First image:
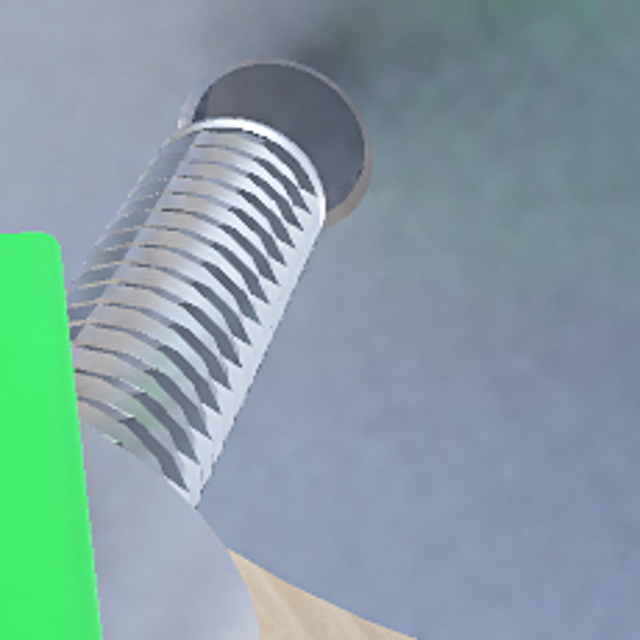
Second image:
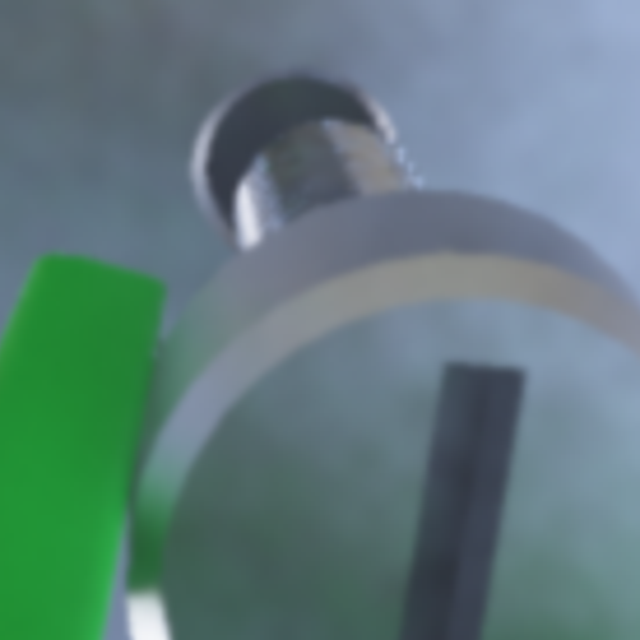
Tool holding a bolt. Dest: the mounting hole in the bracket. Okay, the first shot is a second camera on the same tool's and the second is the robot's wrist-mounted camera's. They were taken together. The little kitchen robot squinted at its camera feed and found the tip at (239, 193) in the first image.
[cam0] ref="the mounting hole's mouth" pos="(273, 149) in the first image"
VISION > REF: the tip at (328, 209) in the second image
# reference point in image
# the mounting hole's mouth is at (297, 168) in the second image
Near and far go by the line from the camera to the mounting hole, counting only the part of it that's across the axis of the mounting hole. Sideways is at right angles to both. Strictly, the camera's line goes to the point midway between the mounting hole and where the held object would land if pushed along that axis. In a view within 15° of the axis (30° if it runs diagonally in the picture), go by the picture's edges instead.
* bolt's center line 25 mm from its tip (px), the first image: (104, 434)
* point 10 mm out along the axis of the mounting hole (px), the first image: (232, 219)
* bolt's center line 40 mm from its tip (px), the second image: (425, 497)
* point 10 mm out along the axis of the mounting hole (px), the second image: (313, 211)
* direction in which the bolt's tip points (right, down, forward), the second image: [-0.14, -0.17, 0.97]
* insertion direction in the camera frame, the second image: [-0.17, -0.18, 0.97]
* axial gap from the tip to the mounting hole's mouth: 8.5 mm
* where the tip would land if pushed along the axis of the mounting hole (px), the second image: (313, 173)
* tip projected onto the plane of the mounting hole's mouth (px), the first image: (273, 134)

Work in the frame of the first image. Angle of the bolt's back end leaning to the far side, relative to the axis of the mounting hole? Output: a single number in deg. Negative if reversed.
1

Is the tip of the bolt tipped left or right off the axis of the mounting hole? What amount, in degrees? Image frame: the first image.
left, 1°

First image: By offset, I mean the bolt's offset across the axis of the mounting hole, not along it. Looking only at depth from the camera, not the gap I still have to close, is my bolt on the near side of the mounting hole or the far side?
It's on the near side.
